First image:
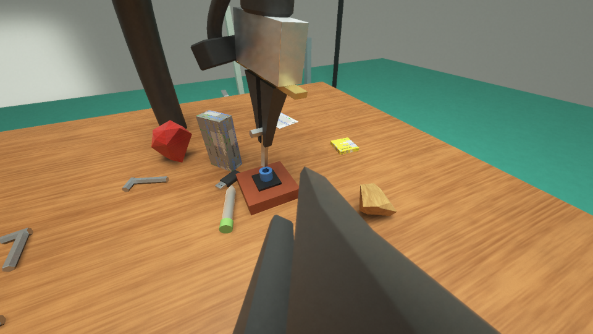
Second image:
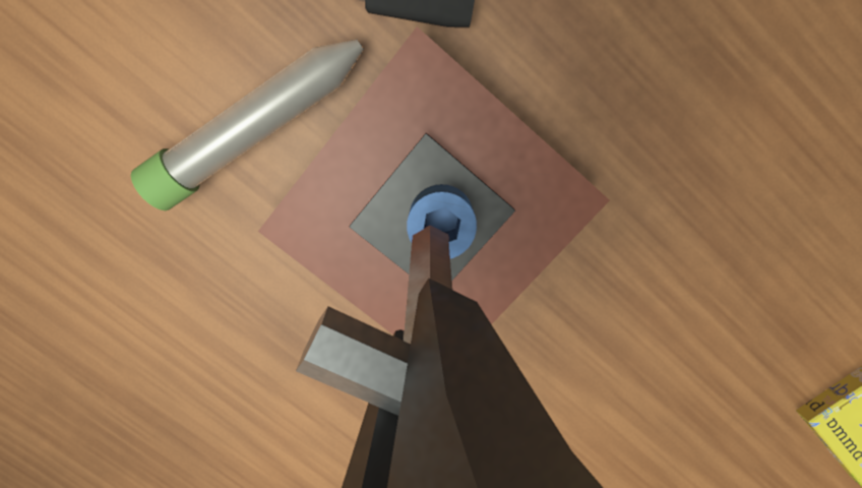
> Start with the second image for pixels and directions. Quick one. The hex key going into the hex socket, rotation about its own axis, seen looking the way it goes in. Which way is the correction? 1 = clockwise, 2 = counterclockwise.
1

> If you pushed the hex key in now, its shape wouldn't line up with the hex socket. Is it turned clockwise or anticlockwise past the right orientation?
It's turned anticlockwise past it.

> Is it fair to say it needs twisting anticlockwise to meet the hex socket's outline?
No

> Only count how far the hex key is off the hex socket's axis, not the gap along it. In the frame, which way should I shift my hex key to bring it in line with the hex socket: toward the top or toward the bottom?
top

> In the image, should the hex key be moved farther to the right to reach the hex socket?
Yes

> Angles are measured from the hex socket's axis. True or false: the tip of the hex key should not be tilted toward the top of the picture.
True
